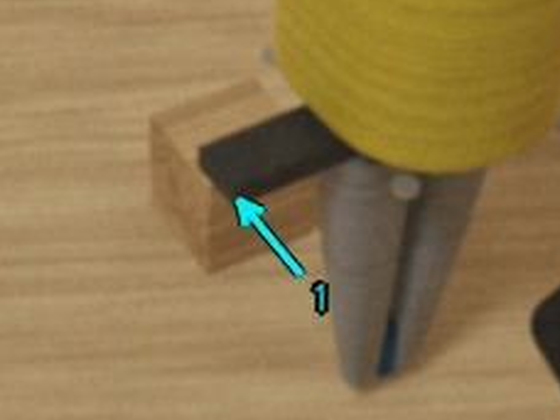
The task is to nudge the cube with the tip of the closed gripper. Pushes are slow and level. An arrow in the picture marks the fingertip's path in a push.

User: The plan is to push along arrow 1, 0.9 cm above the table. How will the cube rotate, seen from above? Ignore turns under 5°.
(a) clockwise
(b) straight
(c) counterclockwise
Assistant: b
